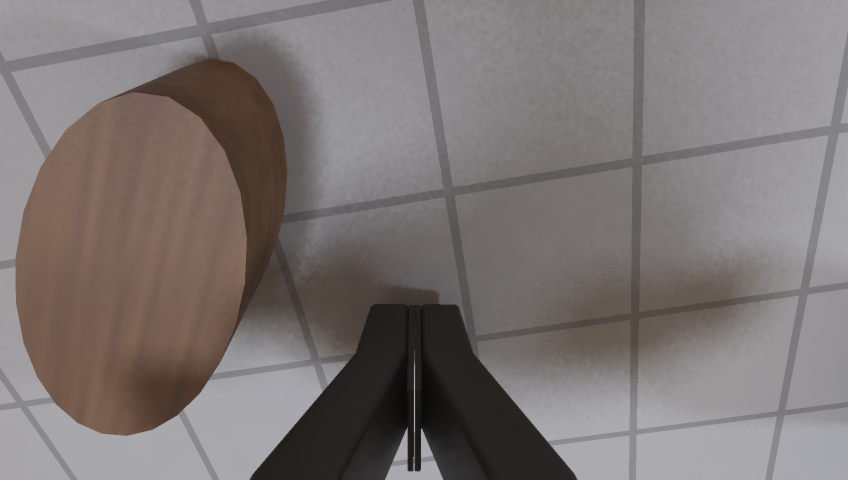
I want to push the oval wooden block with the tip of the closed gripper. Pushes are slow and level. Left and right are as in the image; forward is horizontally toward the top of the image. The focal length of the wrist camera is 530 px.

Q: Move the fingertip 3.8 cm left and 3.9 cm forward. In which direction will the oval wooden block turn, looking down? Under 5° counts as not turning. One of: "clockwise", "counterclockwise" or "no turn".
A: counterclockwise

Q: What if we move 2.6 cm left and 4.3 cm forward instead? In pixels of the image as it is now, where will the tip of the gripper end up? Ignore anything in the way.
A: (290, 180)

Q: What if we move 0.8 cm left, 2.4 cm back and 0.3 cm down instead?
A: (386, 407)
